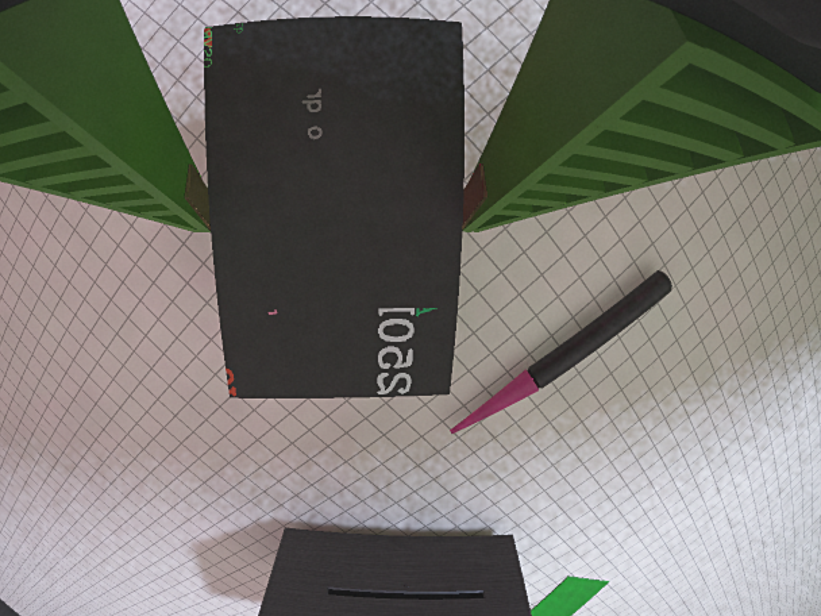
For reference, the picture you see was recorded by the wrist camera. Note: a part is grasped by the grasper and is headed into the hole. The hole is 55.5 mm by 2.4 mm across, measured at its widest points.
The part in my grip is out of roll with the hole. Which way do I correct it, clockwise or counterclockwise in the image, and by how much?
Clockwise, by 6.9°.

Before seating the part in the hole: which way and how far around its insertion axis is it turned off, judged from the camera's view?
counterclockwise 6.9°

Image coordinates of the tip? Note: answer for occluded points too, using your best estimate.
[339, 397]

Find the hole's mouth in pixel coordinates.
[406, 595]

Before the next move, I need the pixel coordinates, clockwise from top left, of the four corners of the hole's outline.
[328, 588], [483, 591], [483, 596], [327, 593]

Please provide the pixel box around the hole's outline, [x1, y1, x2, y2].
[327, 588, 483, 596]

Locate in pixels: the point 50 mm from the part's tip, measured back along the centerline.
[335, 182]

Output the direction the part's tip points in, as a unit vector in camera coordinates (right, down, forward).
[0.02, 0.94, 0.34]

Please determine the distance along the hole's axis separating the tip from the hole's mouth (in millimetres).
83 mm

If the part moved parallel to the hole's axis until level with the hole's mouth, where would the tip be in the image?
[343, 593]
